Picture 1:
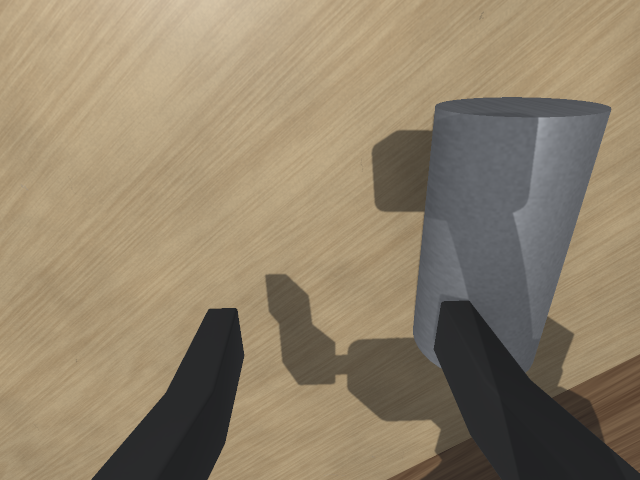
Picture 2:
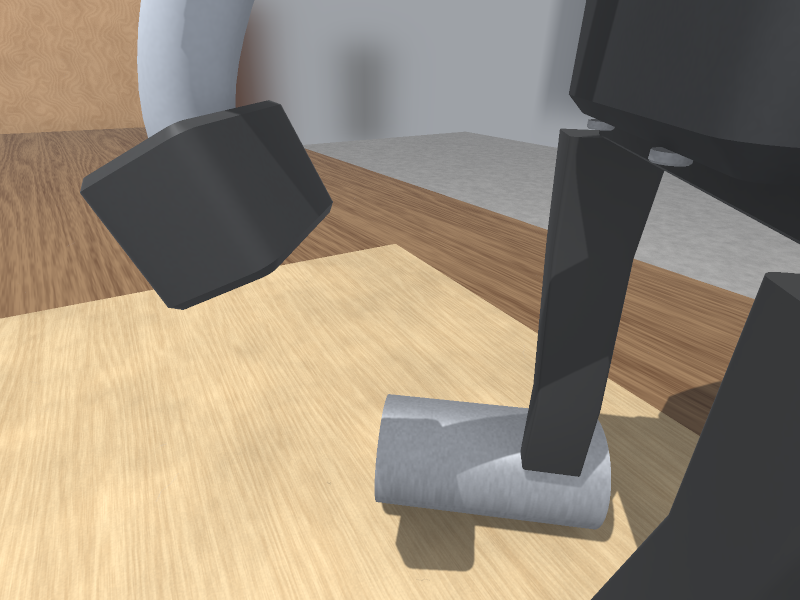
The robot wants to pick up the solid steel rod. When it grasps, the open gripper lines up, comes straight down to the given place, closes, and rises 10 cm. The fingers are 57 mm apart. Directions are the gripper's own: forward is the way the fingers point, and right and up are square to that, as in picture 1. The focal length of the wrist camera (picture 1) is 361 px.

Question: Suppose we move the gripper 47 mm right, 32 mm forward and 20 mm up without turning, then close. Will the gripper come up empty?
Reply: No

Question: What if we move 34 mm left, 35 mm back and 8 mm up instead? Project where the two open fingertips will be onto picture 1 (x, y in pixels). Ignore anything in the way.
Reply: [26, 432] and [324, 422]

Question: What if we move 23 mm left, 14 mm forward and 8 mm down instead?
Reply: [182, 325] and [353, 319]

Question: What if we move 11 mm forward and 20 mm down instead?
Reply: [253, 356] and [419, 350]
